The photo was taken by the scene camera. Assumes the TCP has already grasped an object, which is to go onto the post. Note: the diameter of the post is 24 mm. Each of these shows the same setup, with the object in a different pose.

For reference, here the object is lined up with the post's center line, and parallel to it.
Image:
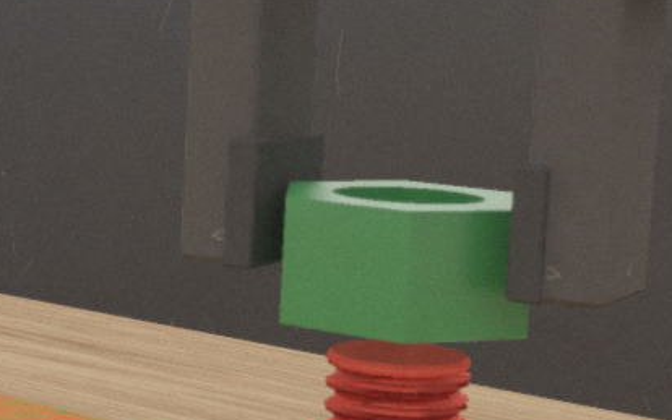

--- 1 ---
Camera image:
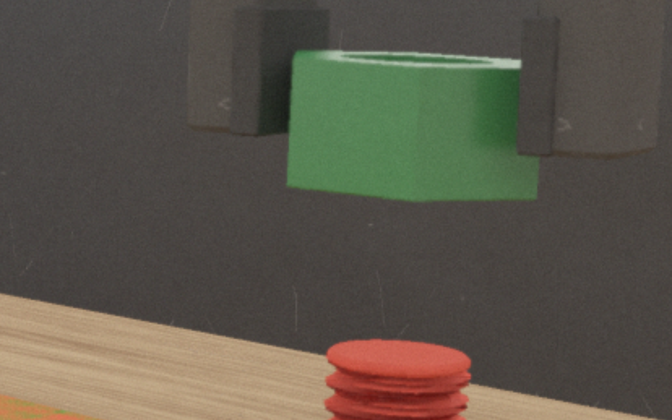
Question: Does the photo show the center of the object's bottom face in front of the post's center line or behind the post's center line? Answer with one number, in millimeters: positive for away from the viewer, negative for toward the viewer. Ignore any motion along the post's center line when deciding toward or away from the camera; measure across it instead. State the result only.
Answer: 0.0
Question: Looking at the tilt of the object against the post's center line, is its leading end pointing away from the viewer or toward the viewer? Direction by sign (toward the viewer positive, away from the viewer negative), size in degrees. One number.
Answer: -0.1
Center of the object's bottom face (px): [409, 186]
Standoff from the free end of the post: 27.2 mm

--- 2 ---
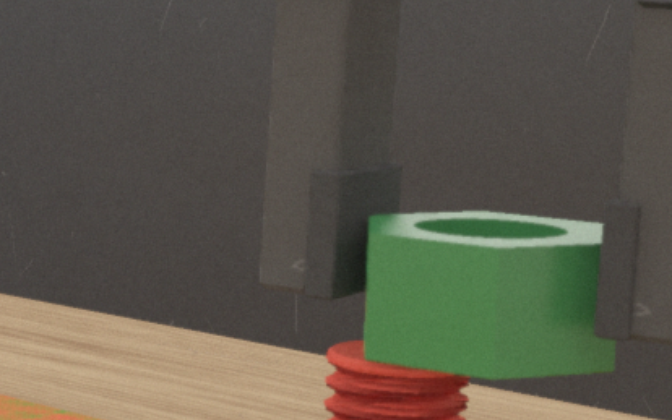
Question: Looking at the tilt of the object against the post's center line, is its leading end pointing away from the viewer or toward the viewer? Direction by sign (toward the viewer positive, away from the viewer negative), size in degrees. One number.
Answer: -0.4
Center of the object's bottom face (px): [484, 353]
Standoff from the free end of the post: 0.7 mm
